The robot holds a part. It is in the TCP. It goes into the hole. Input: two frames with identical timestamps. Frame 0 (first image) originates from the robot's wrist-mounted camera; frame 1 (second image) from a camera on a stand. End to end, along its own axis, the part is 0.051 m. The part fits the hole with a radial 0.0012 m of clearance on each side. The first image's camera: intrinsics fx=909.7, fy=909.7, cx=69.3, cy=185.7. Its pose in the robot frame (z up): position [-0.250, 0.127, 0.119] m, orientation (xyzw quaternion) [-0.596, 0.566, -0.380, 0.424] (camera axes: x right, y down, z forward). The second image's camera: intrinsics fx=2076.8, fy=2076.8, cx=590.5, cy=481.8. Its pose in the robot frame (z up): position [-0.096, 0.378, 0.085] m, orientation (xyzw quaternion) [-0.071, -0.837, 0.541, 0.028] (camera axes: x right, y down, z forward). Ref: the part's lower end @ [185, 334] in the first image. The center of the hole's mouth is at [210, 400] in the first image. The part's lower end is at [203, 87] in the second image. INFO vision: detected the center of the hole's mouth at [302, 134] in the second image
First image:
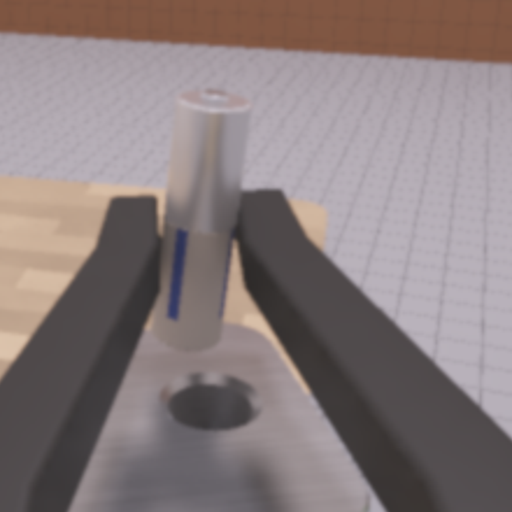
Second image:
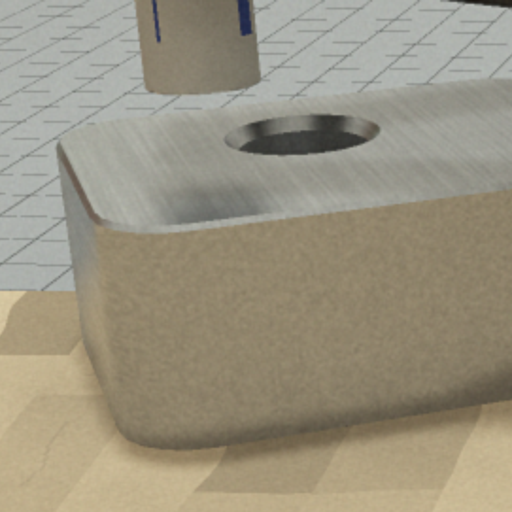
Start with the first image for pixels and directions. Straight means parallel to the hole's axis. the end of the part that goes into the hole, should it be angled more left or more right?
right
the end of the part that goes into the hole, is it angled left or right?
left
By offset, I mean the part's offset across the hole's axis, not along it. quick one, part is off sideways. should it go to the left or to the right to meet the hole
to the right
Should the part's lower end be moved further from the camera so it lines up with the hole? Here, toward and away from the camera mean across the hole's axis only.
No
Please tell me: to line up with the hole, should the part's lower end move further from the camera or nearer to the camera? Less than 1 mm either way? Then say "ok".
Nearer
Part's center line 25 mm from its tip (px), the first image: [199, 222]
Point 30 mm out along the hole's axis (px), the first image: [215, 261]
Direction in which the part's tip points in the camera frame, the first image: [-0.06, 0.93, 0.35]
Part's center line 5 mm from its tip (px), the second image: [199, 46]
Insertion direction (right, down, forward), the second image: [0.03, 0.91, 0.41]
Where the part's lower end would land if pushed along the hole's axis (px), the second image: [210, 149]
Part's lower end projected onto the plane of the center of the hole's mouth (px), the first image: [185, 367]
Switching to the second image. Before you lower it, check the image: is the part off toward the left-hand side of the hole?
Yes
